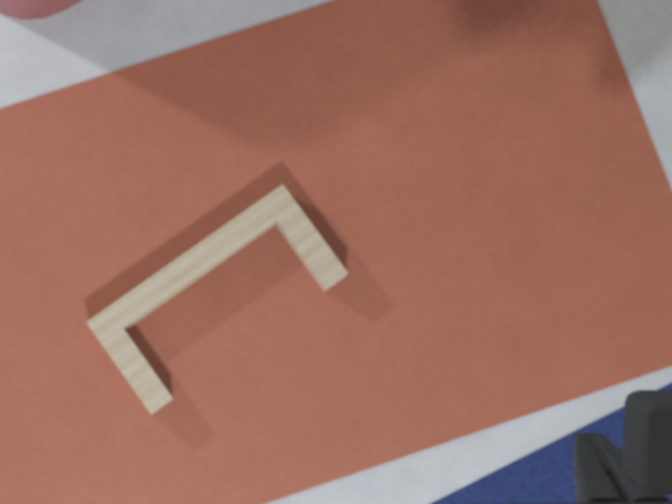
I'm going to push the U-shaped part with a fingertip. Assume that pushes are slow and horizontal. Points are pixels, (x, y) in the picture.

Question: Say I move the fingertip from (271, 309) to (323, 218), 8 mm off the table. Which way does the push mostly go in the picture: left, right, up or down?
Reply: up

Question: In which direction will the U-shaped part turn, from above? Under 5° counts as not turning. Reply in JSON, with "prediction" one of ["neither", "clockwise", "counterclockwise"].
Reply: {"prediction": "counterclockwise"}
